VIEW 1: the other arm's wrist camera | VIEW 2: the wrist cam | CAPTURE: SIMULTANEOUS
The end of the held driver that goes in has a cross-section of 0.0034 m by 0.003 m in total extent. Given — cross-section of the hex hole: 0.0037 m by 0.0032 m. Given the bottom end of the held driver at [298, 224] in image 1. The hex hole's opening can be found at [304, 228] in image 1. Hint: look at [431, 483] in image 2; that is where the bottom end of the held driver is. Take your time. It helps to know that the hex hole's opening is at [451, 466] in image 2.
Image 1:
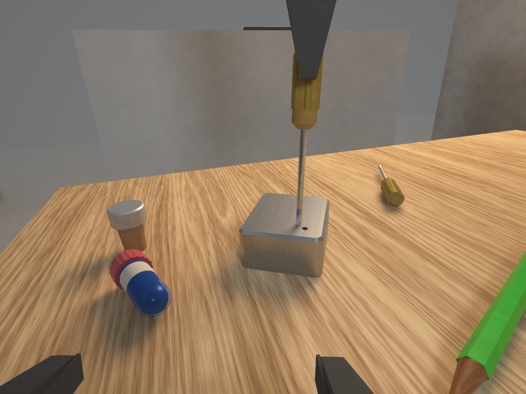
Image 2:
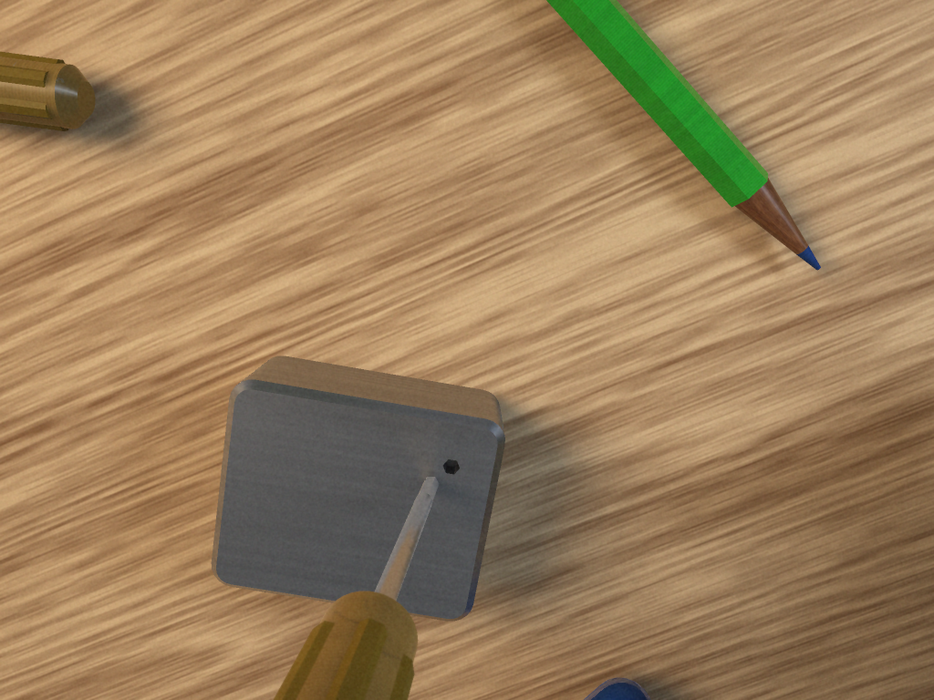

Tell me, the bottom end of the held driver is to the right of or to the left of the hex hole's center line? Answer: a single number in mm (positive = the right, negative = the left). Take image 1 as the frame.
-3.7
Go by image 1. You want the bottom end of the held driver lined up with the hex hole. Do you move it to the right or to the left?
right
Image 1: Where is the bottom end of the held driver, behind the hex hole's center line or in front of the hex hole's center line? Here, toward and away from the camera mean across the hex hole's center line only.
behind
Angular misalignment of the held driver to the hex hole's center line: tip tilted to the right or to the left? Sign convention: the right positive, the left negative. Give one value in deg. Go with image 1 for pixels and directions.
-2
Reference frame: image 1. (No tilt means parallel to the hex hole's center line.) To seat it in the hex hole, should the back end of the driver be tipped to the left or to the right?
left
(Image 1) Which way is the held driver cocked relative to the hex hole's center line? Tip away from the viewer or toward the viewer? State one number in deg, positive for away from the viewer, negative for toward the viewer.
-5
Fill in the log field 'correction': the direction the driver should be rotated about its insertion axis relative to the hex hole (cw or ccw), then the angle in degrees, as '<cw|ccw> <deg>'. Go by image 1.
cw 10
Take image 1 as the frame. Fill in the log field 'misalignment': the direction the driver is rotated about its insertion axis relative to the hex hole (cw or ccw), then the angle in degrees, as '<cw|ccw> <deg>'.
ccw 10
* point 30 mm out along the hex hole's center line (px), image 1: [306, 178]
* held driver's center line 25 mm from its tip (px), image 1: [300, 182]
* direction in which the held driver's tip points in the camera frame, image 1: [-0.01, 0.95, 0.31]
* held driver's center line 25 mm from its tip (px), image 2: [410, 533]
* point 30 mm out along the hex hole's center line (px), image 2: [447, 532]
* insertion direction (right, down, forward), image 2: [0.00, -0.21, 0.98]
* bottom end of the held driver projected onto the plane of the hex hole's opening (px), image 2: [431, 482]
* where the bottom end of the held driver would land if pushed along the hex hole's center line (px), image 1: [298, 224]
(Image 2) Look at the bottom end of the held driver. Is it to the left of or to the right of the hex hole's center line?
left
